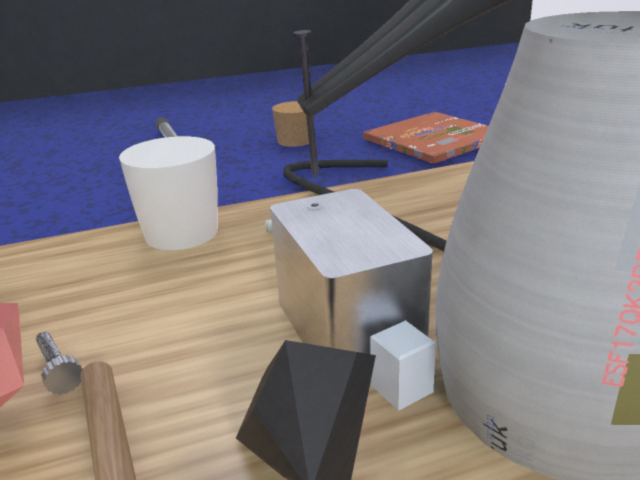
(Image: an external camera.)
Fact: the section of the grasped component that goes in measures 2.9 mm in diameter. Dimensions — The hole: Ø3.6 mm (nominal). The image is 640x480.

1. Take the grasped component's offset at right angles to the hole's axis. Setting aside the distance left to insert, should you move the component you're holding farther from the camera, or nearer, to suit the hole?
Farther
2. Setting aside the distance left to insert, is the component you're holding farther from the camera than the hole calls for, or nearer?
Nearer
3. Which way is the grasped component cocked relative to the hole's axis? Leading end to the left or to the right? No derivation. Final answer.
Right
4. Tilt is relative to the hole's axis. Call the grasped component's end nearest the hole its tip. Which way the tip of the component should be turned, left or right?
It should be turned to the left.
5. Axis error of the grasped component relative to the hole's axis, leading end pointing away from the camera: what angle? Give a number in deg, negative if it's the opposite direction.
+2
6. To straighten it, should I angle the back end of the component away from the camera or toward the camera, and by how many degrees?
Away from the camera, 2 degrees
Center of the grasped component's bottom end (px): (315, 179)
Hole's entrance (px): (314, 205)
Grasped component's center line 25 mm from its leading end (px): (310, 120)
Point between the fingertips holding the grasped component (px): (302, 108)
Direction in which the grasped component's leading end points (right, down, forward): [0.08, 0.86, 0.50]
